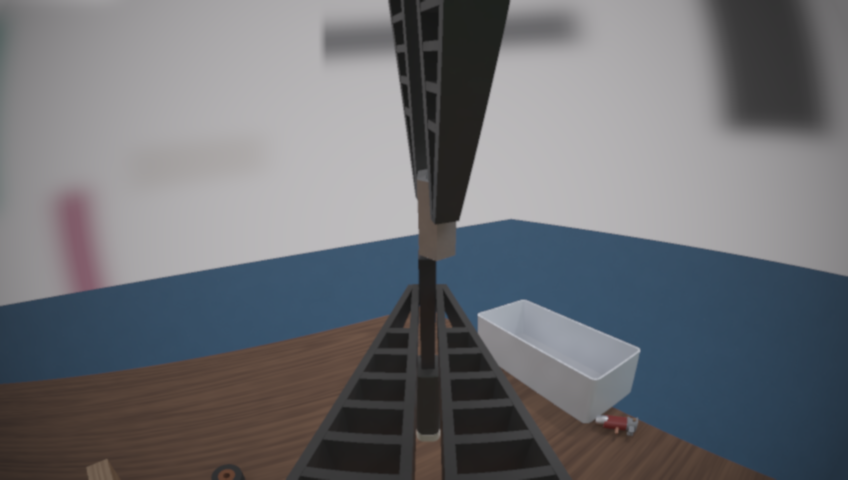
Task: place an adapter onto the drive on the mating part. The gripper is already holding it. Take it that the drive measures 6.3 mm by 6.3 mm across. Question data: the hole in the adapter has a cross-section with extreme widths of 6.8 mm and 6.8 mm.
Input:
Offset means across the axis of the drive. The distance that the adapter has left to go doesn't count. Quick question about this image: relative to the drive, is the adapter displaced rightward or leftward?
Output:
It's displaced rightward.

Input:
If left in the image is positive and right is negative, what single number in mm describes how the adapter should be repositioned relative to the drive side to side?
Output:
+3.5 mm

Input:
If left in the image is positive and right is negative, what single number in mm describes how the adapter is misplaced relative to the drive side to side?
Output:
-3.5 mm

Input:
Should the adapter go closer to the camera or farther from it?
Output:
Farther
